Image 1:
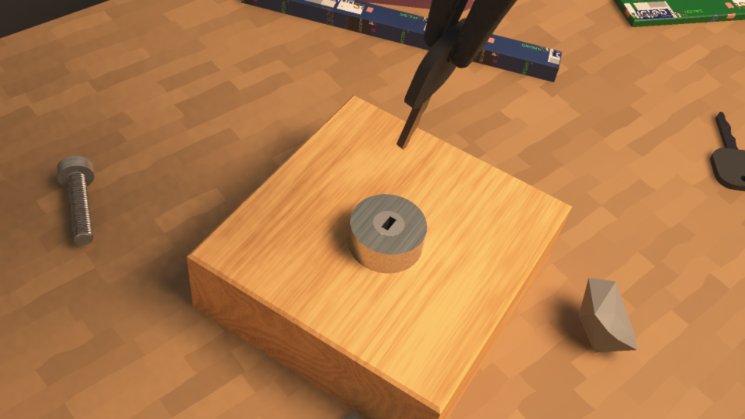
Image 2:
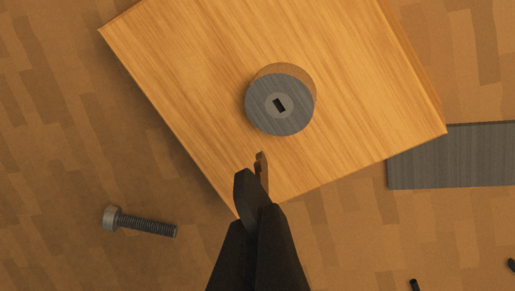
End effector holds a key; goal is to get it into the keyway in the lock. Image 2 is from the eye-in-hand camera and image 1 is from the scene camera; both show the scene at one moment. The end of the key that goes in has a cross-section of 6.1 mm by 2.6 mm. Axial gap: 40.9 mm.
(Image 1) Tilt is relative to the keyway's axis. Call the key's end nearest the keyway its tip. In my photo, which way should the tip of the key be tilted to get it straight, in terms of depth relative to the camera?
Toward the camera
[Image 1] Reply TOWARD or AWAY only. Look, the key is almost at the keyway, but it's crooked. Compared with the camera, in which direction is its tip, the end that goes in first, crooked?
AWAY
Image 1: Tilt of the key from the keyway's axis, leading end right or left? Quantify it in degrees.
left, 9°
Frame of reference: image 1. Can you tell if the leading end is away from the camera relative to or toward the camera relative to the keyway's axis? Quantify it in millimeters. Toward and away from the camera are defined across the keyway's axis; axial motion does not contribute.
away, 0.6 mm
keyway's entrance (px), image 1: (388,223)
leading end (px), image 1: (401,146)
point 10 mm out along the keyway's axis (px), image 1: (392,206)
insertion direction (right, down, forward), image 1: [-0.10, 0.64, 0.76]
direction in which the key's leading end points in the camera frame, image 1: [-0.24, 0.52, 0.82]
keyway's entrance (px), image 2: (279,105)
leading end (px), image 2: (260,154)
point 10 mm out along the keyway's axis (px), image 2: (275,116)
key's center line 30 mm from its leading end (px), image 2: (260,195)
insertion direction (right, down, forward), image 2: [0.17, -0.49, 0.86]
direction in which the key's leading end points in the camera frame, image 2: [0.00, -0.43, 0.90]
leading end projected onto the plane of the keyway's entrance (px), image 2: (277,105)
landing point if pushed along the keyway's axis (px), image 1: (387,221)
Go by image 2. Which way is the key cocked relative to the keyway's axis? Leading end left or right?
left
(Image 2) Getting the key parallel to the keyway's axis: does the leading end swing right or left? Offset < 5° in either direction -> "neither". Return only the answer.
right
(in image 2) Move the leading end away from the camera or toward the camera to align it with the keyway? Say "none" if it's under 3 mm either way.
none
